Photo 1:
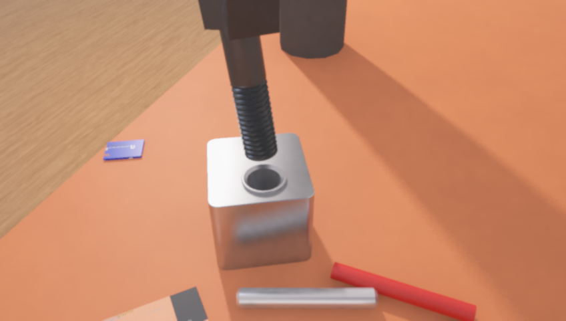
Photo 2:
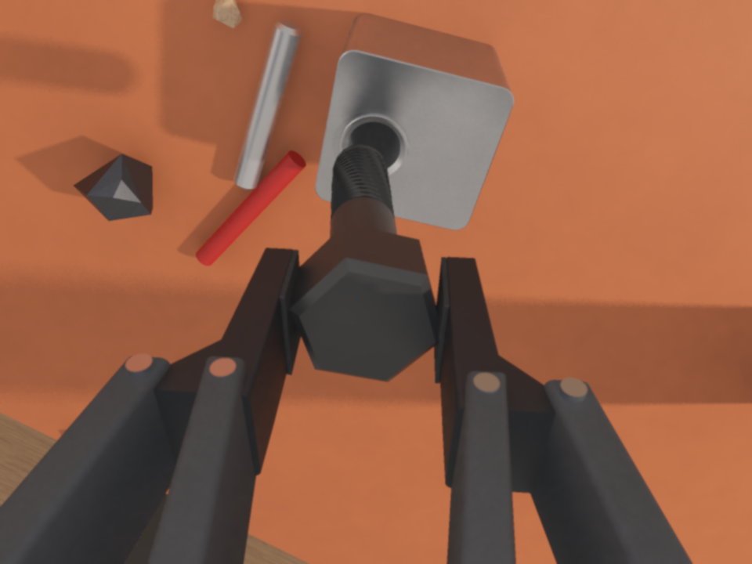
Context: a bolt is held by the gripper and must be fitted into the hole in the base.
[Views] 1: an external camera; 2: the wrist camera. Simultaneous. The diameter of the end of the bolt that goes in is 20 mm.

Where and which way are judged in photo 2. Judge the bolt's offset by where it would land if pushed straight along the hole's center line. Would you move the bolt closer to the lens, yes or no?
No

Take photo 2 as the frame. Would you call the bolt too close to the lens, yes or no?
Yes

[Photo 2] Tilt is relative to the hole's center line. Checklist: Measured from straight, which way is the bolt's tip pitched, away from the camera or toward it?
The tip is pitched 5.8° away from the camera.

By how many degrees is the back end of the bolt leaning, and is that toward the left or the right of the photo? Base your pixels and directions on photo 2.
4.9°, toward the right.

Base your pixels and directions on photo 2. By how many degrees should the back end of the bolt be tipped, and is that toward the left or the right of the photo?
4.9°, toward the left.
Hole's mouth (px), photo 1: x=263, y=176
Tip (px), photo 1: x=261, y=152
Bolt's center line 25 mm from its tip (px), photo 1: x=254, y=114
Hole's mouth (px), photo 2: x=373, y=149
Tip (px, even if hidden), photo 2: x=359, y=169
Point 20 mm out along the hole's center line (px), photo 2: x=370, y=172
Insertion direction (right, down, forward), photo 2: [0.06, -0.60, 0.80]
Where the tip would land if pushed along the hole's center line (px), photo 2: x=364, y=144
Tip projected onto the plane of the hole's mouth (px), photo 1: x=262, y=181
